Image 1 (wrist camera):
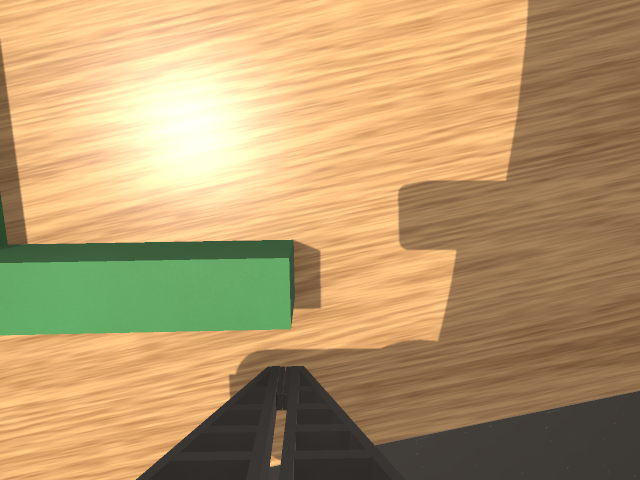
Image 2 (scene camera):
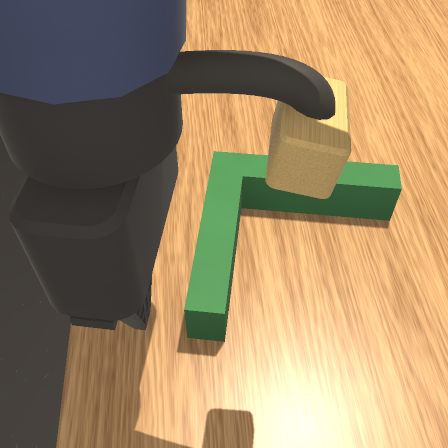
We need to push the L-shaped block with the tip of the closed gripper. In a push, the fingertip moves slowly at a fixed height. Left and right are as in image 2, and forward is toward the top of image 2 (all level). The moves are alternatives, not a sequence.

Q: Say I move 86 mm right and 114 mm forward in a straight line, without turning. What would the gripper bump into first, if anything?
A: The L-shaped block

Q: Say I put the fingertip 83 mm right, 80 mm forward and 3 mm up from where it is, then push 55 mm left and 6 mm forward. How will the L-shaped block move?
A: It slides along with almost no turn.

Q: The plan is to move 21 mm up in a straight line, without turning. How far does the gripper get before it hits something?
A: All the way

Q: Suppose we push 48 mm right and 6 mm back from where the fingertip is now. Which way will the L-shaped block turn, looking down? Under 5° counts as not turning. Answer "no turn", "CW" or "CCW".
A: CCW

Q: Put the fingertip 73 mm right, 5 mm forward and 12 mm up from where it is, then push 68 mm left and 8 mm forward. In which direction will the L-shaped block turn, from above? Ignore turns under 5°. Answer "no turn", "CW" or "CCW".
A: CW

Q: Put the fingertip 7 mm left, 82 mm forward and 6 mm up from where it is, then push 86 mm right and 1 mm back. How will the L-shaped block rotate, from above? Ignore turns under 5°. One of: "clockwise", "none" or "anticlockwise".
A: none

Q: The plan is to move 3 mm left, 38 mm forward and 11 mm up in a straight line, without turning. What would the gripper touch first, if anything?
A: Nothing

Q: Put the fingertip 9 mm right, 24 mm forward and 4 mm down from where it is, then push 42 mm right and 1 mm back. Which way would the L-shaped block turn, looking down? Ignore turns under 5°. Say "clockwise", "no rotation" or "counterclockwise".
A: counterclockwise

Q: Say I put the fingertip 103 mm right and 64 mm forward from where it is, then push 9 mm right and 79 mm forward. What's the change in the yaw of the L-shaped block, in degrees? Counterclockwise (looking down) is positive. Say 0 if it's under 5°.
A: 20

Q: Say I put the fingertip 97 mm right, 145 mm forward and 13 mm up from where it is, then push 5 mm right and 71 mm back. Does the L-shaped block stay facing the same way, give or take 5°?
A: No.

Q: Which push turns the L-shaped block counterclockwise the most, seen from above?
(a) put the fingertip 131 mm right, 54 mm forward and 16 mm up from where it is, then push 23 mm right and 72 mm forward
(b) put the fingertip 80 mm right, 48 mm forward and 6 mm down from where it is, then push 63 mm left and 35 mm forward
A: (a)

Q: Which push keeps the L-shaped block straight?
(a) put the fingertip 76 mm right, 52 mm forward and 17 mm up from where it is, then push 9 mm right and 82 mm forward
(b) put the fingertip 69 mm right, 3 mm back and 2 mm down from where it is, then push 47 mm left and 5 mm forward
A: (a)

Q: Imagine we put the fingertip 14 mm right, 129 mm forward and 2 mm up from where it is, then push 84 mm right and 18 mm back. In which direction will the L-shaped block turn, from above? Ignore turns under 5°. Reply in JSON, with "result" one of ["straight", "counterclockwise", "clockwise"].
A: {"result": "clockwise"}

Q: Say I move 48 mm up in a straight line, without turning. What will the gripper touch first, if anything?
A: Nothing

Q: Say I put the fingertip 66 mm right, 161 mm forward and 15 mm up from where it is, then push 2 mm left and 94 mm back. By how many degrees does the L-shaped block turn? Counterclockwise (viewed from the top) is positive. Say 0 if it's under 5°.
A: 28

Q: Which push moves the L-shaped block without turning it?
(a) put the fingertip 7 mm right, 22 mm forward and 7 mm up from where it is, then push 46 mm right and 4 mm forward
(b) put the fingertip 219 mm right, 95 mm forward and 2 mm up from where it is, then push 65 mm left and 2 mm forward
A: (b)
